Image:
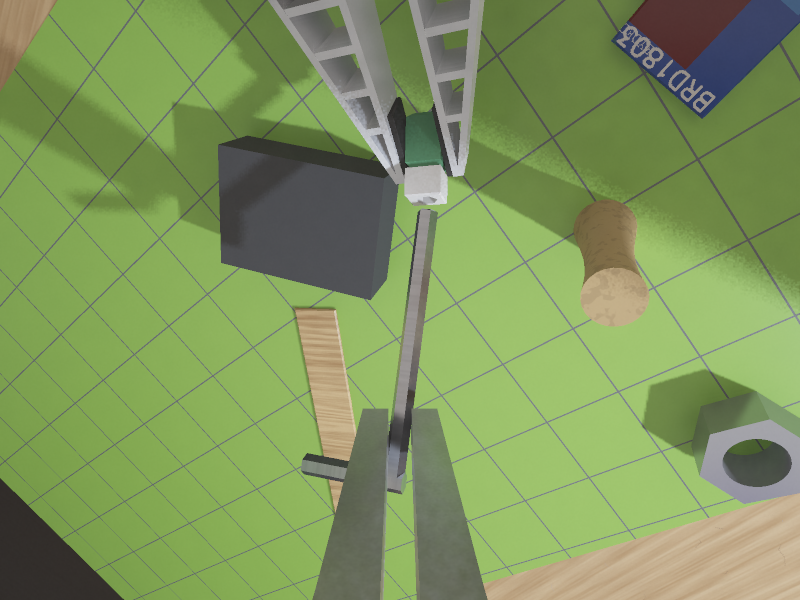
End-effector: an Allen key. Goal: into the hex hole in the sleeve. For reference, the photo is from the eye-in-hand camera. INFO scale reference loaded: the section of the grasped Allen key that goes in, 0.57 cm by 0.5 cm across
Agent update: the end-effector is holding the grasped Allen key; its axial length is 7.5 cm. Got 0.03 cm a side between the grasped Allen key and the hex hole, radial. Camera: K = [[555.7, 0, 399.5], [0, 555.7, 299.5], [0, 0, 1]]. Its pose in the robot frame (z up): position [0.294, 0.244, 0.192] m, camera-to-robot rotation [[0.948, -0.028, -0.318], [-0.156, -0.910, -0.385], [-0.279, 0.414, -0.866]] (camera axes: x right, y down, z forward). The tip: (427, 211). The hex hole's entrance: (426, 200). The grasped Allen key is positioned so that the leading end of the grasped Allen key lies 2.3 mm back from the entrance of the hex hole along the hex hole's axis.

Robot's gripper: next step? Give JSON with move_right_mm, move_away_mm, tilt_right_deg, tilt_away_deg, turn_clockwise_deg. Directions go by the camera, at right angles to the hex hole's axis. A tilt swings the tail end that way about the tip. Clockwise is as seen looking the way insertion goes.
{"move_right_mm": -0.5, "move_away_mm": -2.2, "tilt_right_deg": 6, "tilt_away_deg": -2, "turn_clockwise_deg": 0}

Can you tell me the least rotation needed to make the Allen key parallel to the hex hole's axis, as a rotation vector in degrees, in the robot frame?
[0, 4, 6]

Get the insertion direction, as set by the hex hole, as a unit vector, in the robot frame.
[0.00, 0.84, -0.55]

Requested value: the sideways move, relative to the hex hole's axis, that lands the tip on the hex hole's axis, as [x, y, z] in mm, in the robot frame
[0.1, 1.2, 1.9]

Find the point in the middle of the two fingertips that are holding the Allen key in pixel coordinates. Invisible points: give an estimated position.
(400, 424)

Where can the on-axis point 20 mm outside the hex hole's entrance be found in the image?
(425, 273)

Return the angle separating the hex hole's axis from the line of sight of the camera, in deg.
71

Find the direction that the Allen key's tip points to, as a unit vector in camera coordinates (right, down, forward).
[0.13, -0.99, 0.11]

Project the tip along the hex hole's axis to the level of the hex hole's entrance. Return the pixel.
(428, 202)
